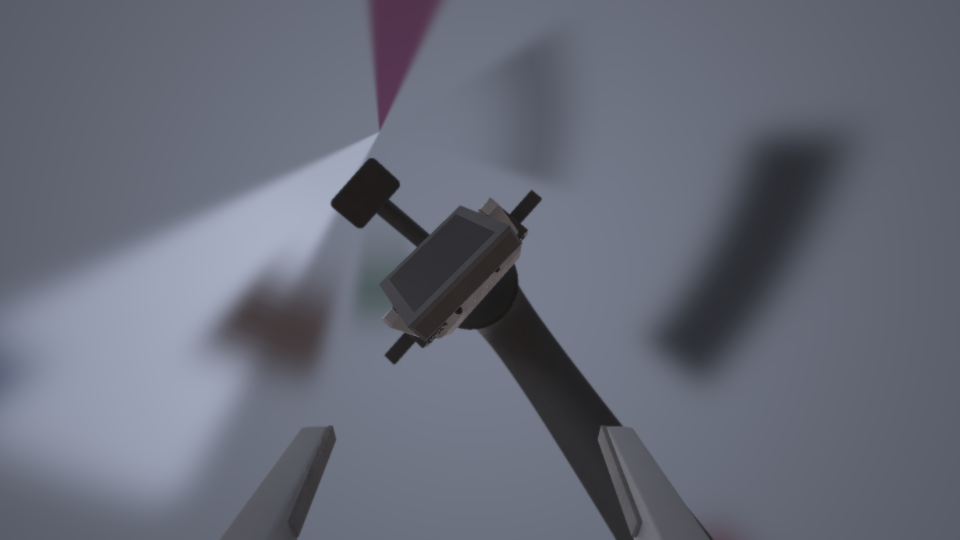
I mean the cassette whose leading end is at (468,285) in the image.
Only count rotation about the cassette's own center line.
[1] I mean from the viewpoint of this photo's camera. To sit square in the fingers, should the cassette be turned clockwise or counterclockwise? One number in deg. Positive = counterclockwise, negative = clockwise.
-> 6
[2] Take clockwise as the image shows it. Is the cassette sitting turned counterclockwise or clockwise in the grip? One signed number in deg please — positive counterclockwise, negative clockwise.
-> -6
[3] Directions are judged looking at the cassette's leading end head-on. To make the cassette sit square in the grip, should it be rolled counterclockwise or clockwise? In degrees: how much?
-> Counterclockwise, 6°
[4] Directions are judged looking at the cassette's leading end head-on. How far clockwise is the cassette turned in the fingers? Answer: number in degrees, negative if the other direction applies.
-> 6
